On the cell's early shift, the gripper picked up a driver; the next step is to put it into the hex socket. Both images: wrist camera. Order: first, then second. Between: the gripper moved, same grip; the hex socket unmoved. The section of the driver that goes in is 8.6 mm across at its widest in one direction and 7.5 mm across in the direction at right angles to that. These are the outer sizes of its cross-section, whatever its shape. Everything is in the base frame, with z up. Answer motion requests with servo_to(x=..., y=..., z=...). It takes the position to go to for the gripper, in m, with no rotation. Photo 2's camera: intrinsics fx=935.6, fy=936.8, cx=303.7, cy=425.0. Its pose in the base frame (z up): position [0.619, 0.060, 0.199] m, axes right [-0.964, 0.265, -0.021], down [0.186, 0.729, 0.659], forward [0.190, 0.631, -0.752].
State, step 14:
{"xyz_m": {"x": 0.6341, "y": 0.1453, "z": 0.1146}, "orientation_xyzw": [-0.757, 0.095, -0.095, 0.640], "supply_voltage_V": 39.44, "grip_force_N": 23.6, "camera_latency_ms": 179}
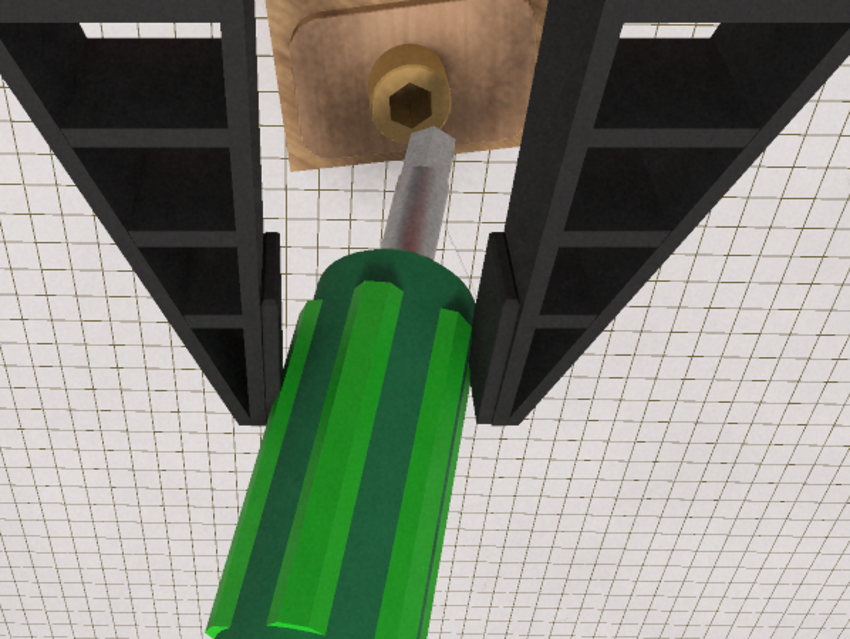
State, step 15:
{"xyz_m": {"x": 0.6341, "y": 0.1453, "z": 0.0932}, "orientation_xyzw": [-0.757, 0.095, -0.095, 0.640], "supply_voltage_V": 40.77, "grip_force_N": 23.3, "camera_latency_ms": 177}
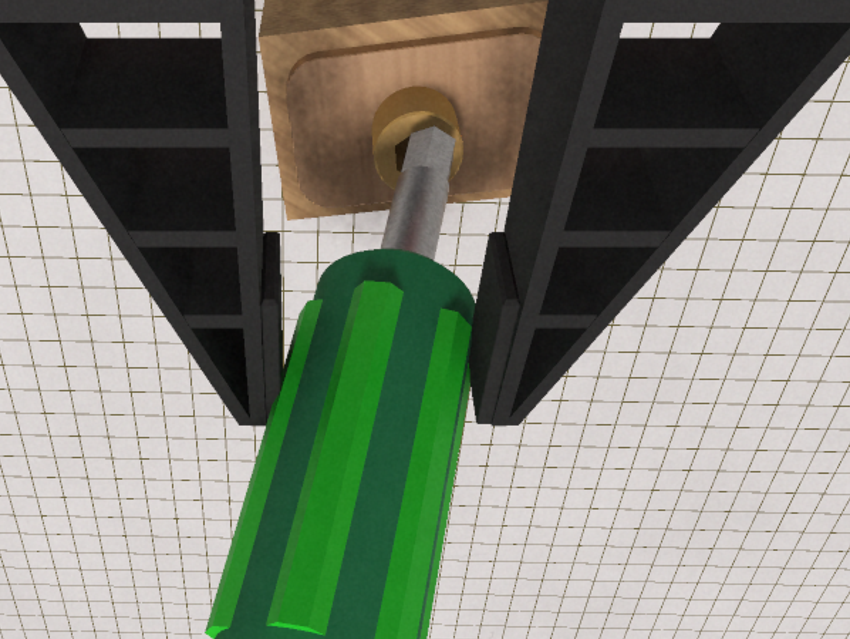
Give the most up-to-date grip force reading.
23.3 N
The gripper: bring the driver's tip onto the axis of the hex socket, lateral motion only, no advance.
servo_to(x=0.6368, y=0.1484, z=0.0932)
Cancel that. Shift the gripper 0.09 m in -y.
servo_to(x=0.6341, y=0.0553, z=0.0932)
